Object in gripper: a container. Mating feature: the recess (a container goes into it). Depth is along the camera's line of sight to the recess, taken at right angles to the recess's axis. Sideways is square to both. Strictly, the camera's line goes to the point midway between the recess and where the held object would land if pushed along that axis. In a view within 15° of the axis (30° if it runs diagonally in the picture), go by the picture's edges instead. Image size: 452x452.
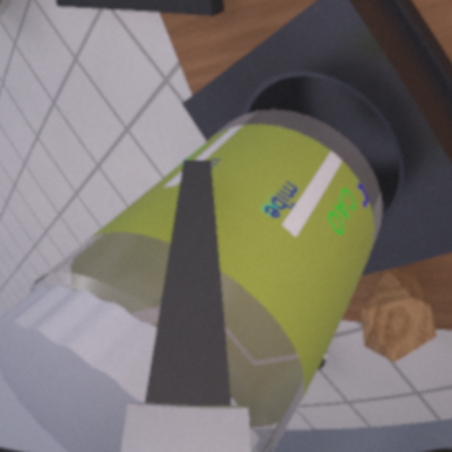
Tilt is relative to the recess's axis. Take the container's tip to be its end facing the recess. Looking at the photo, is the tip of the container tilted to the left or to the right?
To the left.

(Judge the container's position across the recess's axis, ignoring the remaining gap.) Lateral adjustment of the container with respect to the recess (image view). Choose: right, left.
Left

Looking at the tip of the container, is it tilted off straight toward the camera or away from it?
Away

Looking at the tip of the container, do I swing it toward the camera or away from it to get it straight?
Toward

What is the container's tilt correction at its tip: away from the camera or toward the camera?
The tip needs 8° toward the camera.

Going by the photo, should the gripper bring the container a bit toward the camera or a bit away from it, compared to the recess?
A bit away from the camera, 1.5 mm.

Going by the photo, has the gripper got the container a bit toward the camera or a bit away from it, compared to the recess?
A bit toward the camera, 1.5 mm.

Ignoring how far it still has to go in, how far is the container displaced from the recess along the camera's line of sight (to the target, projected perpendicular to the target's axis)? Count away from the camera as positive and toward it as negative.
-1.5 mm
